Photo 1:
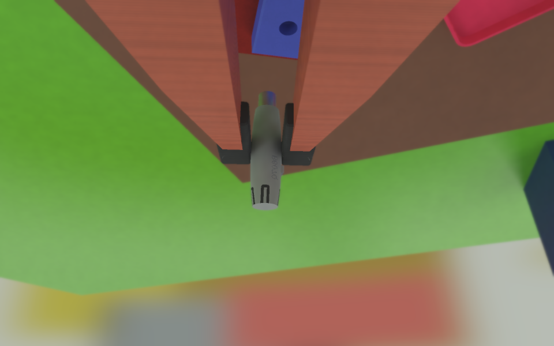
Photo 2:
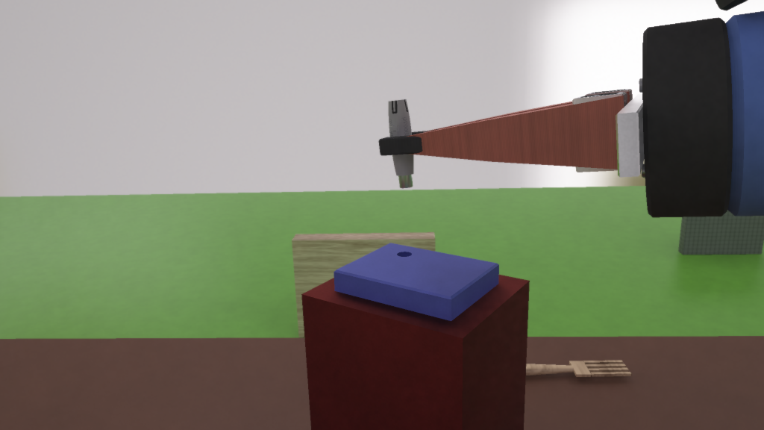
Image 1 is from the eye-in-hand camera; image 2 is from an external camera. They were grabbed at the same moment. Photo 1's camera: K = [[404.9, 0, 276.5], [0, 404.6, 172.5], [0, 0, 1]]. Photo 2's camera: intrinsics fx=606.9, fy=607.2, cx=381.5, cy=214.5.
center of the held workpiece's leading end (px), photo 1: [267, 95]
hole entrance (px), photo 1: [288, 28]
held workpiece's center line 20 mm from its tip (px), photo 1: [266, 149]
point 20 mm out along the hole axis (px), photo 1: [291, 70]
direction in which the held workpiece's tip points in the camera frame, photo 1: [0.01, -0.93, 0.36]
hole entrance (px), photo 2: [404, 254]
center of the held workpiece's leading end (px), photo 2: [406, 187]
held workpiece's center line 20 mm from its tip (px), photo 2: [401, 143]
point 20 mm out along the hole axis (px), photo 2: [403, 212]
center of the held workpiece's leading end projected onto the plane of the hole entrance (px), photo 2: [407, 248]
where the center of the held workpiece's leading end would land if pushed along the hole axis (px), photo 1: [265, 32]

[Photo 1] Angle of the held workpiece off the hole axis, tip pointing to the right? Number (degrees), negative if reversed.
3

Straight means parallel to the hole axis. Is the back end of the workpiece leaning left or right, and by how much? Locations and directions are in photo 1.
Left, 3°

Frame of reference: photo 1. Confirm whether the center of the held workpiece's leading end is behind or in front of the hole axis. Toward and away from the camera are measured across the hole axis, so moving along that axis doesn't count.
behind

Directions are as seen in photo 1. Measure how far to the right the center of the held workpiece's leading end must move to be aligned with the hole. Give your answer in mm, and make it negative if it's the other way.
8.7

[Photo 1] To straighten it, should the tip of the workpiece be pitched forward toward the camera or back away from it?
The tip should be pitched back away from the camera.

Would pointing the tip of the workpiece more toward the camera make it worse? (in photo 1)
Yes
